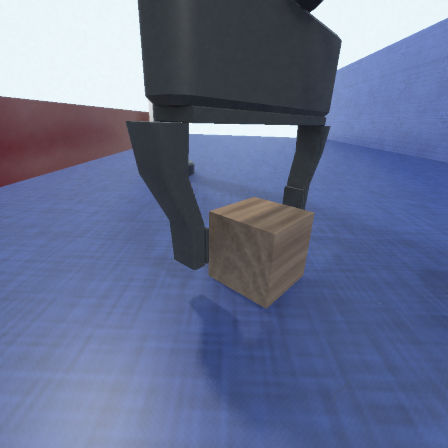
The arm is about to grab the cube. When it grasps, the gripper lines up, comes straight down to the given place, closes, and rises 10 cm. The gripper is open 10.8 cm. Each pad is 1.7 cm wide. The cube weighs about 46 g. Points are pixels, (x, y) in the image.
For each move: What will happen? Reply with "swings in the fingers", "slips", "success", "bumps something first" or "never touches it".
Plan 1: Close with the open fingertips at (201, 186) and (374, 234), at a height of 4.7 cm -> never touches it
